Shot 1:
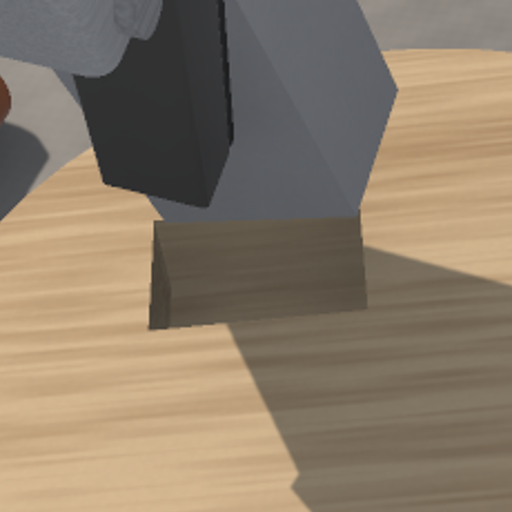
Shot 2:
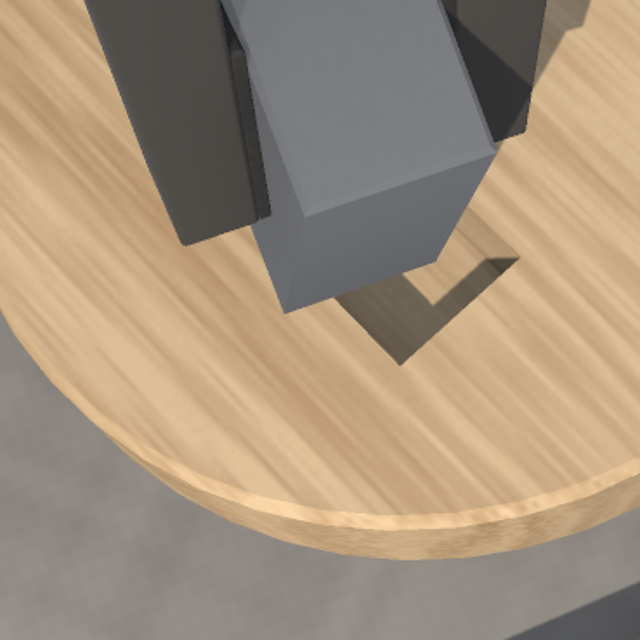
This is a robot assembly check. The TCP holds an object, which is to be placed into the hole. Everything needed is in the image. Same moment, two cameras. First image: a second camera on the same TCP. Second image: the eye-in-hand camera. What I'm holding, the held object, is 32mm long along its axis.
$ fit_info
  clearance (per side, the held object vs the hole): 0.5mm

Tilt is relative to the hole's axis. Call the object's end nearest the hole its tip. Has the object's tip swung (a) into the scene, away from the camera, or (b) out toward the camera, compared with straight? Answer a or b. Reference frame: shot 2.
a
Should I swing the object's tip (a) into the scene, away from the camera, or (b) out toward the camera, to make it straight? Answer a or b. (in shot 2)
b
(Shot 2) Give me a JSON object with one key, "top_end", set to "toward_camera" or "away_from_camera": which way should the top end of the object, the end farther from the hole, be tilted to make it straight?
{"top_end": "away_from_camera"}
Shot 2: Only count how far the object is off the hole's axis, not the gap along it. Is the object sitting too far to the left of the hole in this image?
Yes
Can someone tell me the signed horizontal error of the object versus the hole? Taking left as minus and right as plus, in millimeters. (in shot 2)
-4.6 mm
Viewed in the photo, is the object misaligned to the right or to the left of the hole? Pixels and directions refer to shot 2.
Left
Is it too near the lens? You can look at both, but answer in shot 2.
No
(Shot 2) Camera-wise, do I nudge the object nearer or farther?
nearer
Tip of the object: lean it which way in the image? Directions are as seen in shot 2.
Right
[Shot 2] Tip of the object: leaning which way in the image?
Left
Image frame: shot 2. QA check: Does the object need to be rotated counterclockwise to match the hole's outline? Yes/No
Yes
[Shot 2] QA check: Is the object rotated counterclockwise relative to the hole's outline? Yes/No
No
